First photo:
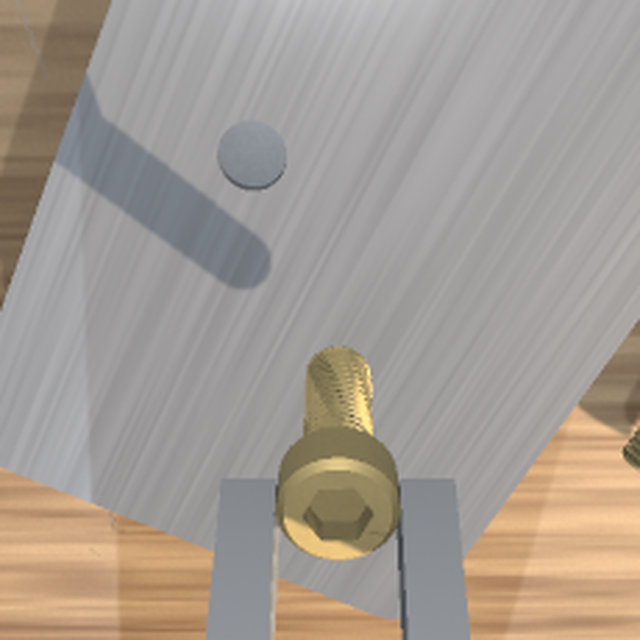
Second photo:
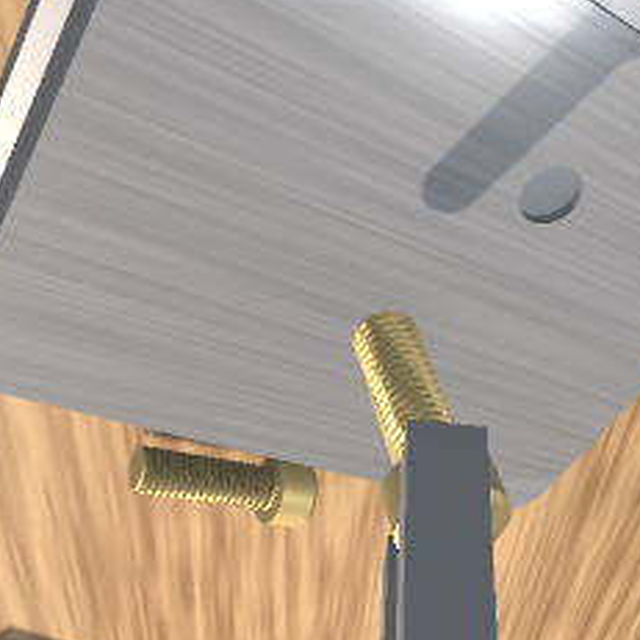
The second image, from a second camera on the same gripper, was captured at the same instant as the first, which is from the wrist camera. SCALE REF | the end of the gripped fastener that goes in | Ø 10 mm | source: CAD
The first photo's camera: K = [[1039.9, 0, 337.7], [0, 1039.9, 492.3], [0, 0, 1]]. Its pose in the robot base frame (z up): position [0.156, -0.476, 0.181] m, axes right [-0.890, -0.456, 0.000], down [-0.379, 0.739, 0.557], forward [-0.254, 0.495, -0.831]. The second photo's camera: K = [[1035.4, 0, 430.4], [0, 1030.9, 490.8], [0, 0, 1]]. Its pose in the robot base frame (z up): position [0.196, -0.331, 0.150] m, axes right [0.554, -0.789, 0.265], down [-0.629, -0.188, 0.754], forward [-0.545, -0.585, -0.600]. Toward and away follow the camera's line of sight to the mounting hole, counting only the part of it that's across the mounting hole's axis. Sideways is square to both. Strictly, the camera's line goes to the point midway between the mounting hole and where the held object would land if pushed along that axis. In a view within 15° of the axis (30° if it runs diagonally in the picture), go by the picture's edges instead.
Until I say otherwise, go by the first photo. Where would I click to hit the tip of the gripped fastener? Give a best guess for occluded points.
(338, 373)
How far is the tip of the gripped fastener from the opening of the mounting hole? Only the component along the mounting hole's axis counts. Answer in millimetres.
14.4 mm
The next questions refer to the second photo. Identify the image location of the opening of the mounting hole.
(550, 195)
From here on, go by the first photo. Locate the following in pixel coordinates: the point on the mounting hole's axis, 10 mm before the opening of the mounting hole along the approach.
(247, 176)
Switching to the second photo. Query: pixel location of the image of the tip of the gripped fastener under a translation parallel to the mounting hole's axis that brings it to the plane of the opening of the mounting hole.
(362, 273)
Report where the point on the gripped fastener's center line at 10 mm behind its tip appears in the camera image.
(401, 380)
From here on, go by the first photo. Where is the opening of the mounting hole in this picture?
(252, 156)
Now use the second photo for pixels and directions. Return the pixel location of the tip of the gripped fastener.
(384, 334)
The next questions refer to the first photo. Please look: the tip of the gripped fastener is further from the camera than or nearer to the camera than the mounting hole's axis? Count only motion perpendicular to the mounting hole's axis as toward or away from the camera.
Further
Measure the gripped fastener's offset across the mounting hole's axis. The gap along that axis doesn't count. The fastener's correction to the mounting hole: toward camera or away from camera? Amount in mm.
Toward camera, 27.4 mm.
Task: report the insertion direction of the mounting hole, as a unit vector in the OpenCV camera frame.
[0.00, -0.56, 0.83]
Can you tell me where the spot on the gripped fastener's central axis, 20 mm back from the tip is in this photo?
(338, 440)
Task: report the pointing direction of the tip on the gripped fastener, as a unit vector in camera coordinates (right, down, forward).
[0.00, -0.56, 0.83]
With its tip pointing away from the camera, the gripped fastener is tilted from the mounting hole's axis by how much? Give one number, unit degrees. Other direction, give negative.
0
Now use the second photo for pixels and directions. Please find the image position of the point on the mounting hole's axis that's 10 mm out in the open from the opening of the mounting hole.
(573, 234)
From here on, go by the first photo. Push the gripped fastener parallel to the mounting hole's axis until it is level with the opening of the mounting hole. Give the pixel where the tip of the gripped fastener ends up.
(338, 333)
